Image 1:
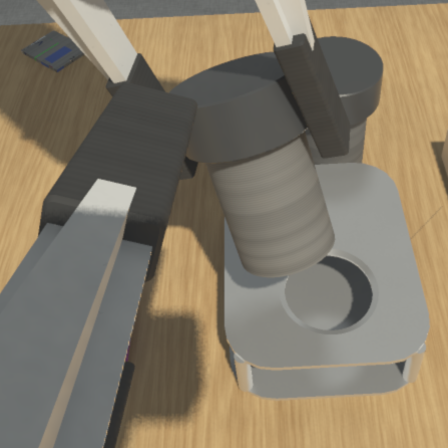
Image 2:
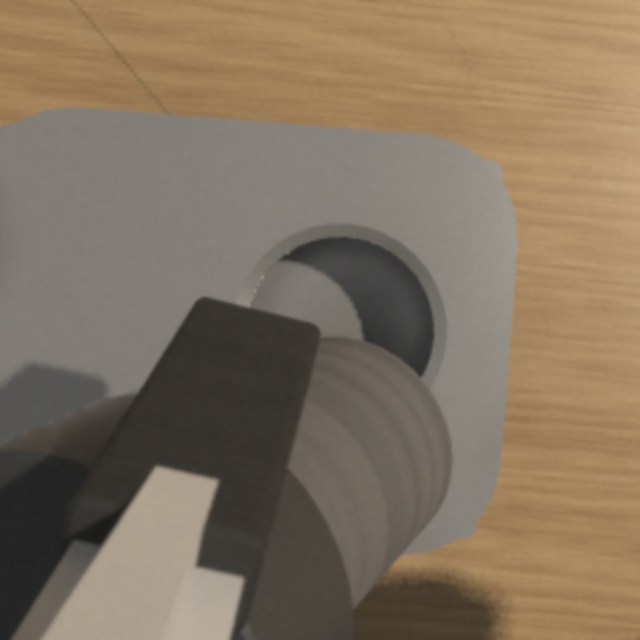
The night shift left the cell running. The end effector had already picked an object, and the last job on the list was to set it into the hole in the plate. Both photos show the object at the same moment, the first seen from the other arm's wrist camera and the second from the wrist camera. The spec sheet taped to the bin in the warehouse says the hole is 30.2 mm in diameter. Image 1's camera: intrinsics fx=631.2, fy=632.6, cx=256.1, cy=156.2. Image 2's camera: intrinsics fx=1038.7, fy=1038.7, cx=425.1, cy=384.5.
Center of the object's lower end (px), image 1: (287, 247)
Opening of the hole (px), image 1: (328, 289)
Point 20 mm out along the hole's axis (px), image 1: (330, 255)
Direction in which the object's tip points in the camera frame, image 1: [0.29, 0.88, 0.38]
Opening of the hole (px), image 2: (340, 331)
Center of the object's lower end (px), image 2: (346, 445)
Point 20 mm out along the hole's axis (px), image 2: (334, 336)
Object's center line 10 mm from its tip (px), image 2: (312, 472)
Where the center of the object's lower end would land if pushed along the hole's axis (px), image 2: (353, 418)
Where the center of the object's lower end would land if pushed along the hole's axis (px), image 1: (288, 298)
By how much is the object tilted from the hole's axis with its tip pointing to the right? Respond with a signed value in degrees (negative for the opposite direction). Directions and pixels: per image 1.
16
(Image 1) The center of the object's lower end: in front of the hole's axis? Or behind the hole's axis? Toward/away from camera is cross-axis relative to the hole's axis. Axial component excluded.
In front
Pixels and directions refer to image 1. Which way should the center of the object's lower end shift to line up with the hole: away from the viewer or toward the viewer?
Away
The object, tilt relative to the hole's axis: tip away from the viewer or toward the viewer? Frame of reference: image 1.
Toward
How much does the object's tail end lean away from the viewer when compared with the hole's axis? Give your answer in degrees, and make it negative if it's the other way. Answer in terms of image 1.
21
